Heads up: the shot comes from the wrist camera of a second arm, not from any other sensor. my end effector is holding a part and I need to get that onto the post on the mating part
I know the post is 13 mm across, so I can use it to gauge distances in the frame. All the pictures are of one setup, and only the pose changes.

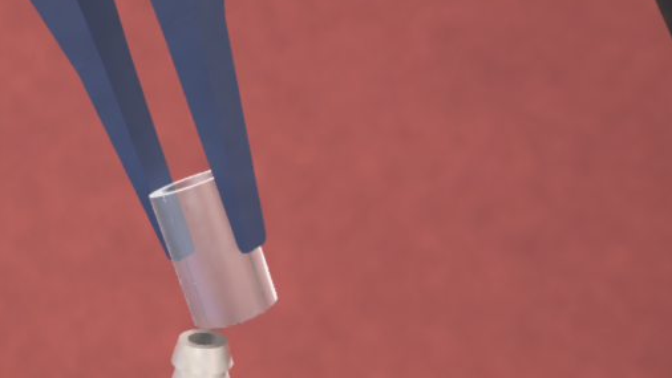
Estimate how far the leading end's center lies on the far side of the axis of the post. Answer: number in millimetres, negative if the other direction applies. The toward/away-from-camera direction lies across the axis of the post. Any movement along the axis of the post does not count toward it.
+8
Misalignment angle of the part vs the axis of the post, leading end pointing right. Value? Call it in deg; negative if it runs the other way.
+22
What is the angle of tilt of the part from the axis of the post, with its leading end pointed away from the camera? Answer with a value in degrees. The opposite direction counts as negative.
-4

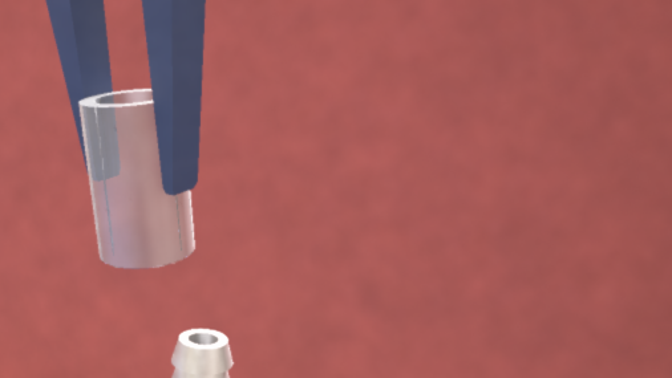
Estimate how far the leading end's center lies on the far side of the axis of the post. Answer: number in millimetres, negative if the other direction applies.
-3
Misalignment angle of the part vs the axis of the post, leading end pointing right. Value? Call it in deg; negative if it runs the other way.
+7
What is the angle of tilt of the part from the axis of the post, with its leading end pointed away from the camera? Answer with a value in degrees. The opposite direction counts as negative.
+3

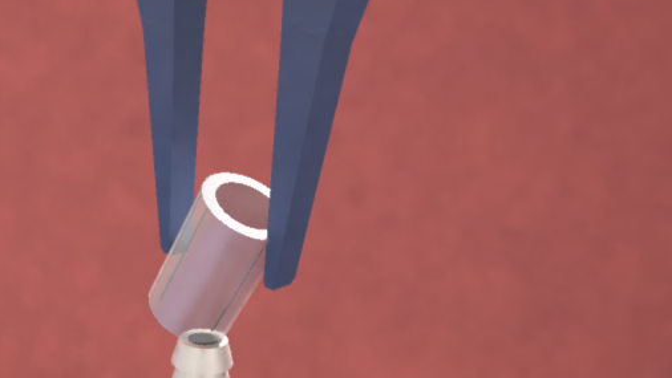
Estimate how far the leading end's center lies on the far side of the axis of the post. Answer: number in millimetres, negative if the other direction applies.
+4
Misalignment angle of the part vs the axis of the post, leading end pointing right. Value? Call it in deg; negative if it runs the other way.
-20
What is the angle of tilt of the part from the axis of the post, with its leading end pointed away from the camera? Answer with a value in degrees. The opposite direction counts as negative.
+22

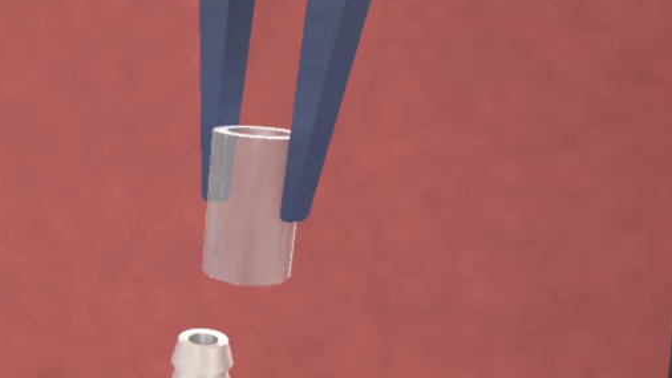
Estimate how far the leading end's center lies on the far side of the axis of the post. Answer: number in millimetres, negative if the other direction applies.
+9
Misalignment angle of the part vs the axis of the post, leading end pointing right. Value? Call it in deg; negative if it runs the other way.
-1
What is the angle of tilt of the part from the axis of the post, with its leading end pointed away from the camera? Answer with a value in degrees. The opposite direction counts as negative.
-1

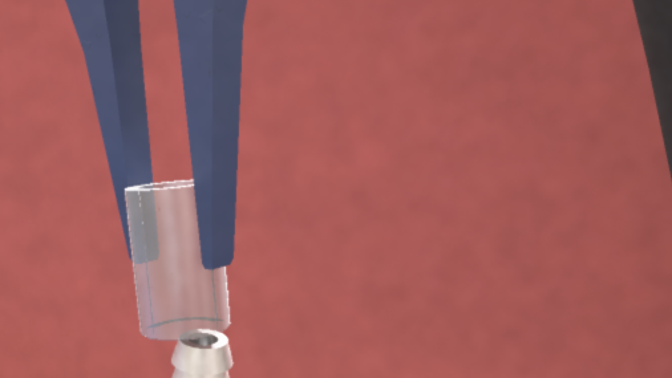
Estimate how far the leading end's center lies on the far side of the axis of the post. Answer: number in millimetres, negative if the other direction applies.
-1
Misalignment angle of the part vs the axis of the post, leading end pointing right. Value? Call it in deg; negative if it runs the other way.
+8
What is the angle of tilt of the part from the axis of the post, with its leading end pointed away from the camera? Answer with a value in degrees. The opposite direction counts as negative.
-8

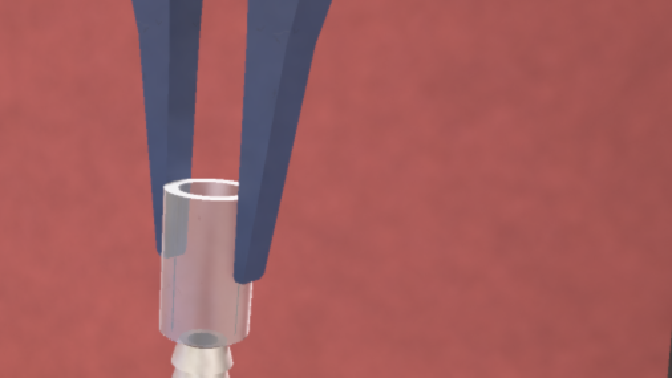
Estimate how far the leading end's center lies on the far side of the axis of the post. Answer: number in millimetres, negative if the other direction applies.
0
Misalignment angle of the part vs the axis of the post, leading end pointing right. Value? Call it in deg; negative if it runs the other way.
0
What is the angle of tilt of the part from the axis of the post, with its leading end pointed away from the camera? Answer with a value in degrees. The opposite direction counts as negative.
0

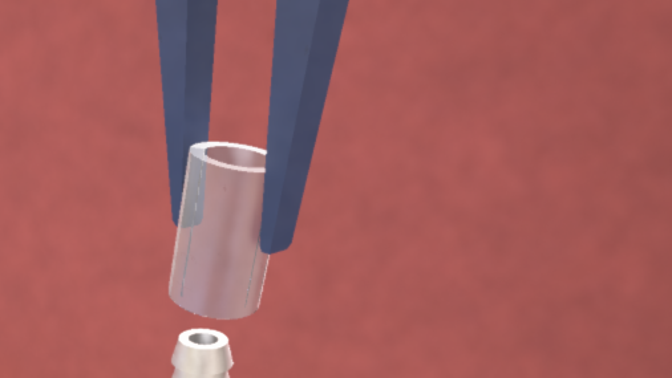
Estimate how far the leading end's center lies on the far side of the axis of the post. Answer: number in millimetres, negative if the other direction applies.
-1
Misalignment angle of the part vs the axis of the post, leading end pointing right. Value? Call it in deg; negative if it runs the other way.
-6
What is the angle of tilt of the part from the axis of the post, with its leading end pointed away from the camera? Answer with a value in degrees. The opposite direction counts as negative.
+5

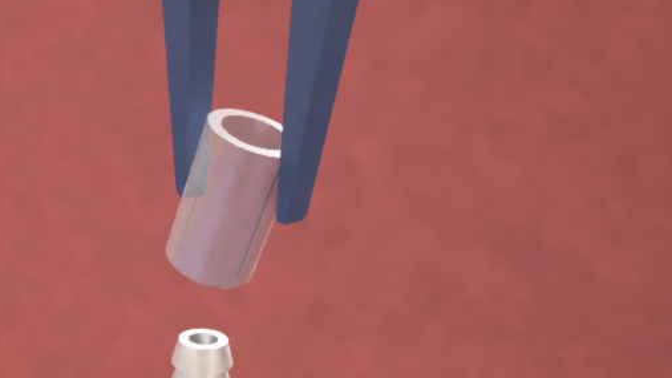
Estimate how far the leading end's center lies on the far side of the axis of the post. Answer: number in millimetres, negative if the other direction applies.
+4
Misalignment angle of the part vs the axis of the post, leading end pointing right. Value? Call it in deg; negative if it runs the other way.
-14
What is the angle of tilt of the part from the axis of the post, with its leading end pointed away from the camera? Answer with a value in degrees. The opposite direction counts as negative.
+14
